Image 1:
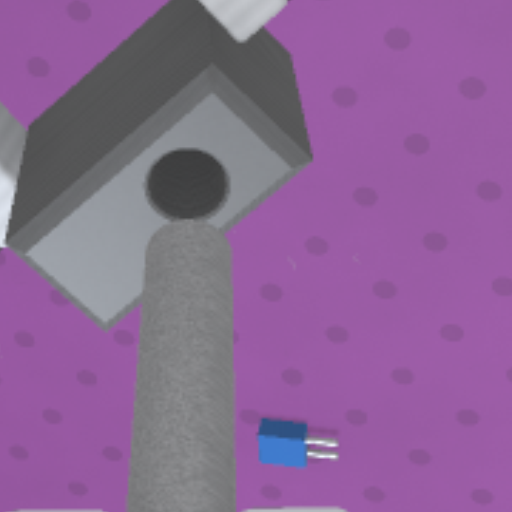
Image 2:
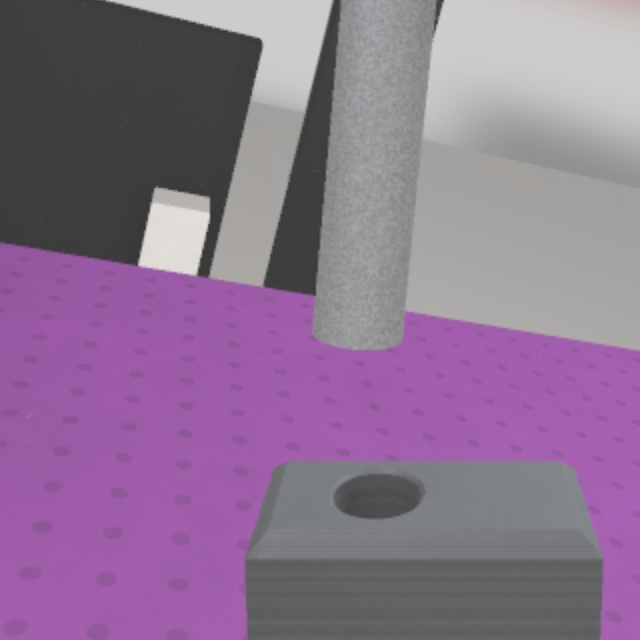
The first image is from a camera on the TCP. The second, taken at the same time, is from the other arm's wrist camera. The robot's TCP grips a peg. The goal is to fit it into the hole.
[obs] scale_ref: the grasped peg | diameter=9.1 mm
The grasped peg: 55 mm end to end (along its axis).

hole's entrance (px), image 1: x=187, y=186
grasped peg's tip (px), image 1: x=188, y=254
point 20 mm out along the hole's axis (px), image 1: x=190, y=285
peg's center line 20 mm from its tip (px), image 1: x=184, y=399
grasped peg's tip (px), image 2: x=357, y=335
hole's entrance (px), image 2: x=377, y=492
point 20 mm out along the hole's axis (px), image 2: x=375, y=314
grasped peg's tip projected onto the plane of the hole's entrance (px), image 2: x=359, y=502
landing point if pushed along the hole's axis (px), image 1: x=186, y=165
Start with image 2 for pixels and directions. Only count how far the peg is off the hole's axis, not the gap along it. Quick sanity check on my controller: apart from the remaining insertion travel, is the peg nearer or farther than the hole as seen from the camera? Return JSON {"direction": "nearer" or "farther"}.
{"direction": "nearer"}
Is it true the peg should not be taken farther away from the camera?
No
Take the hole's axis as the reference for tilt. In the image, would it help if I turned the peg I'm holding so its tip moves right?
Yes
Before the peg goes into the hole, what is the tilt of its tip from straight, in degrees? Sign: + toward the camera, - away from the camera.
+3°
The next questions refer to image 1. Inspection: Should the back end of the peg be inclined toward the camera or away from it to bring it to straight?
The back end should be inclined 6° toward the camera.
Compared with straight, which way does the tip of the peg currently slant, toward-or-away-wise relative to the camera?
Toward the camera
